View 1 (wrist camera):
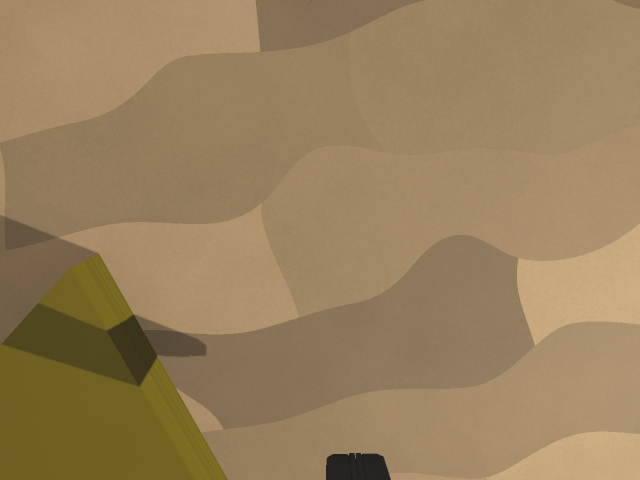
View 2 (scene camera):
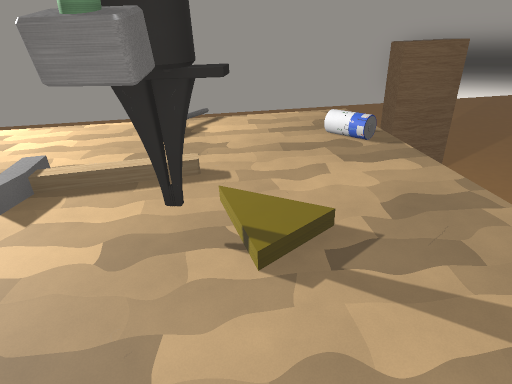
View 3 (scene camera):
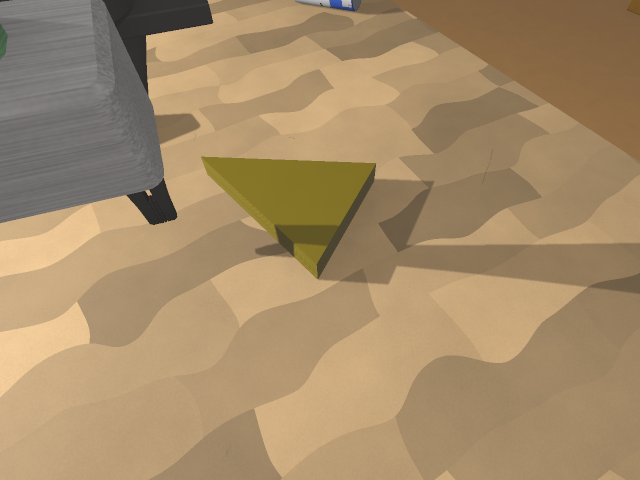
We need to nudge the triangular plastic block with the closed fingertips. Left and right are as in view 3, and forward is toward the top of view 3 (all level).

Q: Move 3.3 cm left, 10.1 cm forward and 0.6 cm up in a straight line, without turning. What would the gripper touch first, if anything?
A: Nothing
